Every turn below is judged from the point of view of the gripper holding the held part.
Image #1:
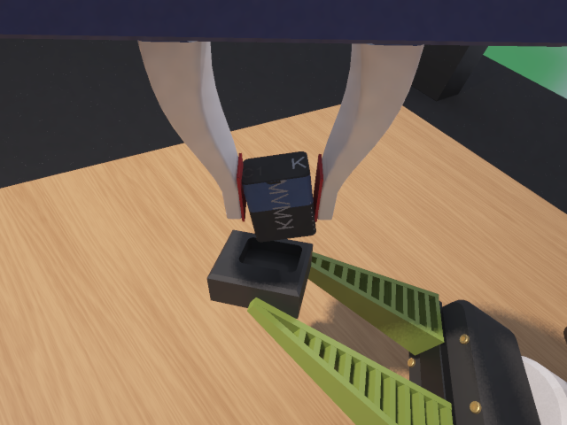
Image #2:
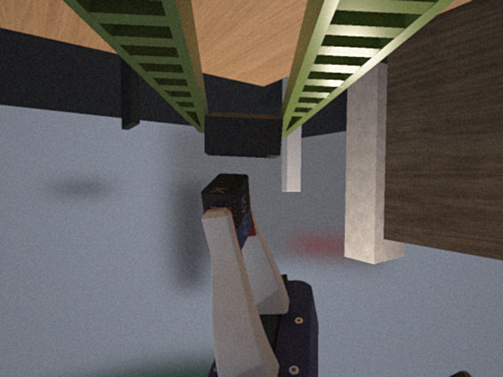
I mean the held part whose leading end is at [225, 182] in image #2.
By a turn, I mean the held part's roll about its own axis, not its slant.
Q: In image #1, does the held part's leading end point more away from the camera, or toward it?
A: away
